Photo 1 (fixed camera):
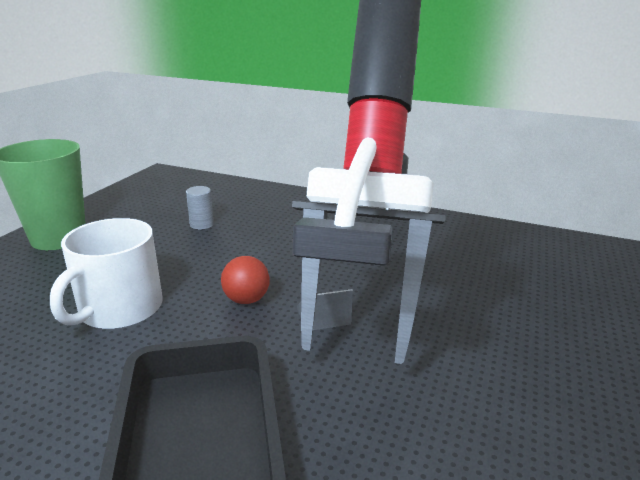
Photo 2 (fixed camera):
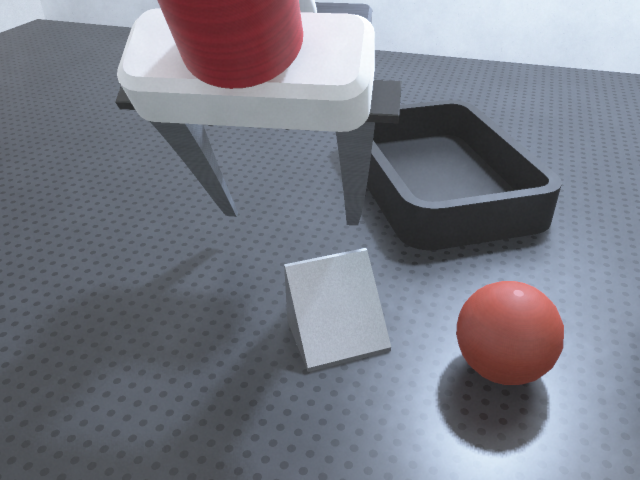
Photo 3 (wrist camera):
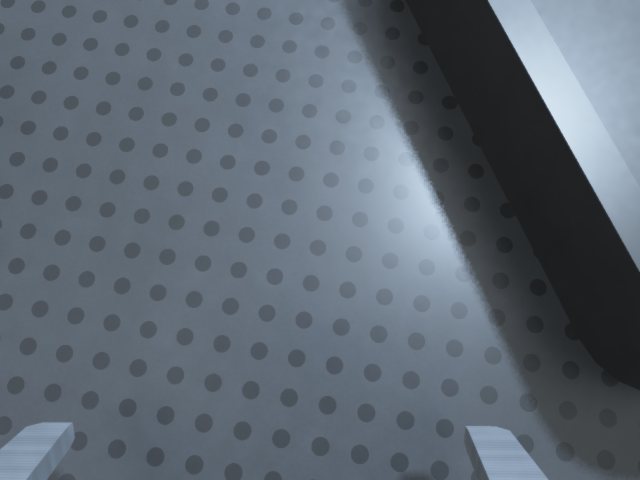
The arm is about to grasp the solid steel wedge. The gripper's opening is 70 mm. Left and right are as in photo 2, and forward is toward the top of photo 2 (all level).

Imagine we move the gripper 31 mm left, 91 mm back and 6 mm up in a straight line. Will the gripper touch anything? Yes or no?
Yes
